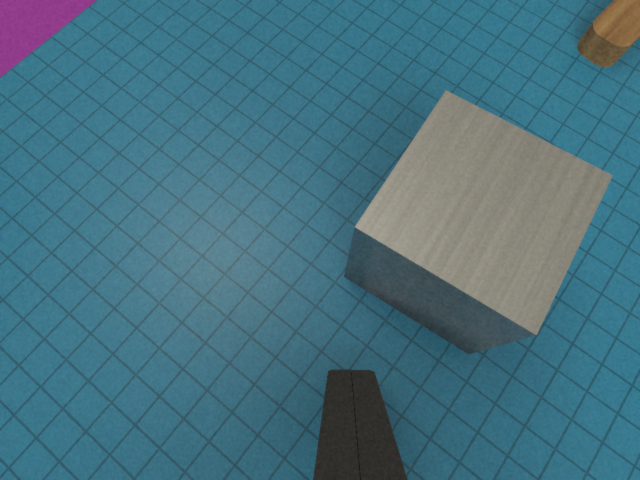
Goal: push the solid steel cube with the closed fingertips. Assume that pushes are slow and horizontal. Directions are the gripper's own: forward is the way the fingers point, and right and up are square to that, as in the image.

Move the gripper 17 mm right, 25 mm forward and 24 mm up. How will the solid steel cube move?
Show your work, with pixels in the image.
The push goes from [350, 377] to [399, 269].
In the image, it goes mostly up.
The center of mass is at [458, 233]. Projected to the push's height, it's at [446, 247].
The push's line passes left of the center of mass.
Pushing up, left of the center of mass, turns it clockwise.
Answer: It slides, and turns clockwise by about 5° (seen from above).

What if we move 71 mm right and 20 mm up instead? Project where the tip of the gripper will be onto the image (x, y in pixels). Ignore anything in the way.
[597, 330]

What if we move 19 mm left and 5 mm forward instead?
[290, 364]

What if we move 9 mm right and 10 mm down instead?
[378, 401]

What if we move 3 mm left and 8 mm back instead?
[340, 395]
